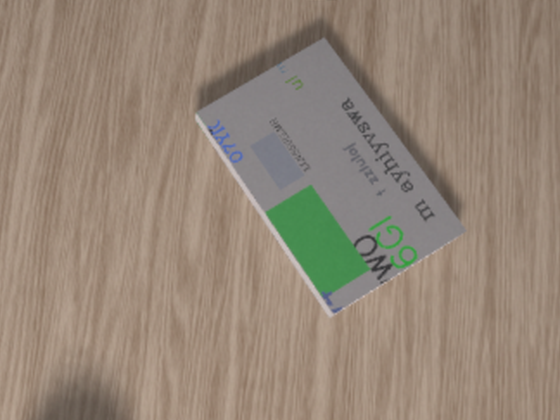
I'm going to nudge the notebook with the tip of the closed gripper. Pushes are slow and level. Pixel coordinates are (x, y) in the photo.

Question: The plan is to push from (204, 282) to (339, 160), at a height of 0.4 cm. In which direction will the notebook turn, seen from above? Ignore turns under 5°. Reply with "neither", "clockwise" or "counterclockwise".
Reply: neither
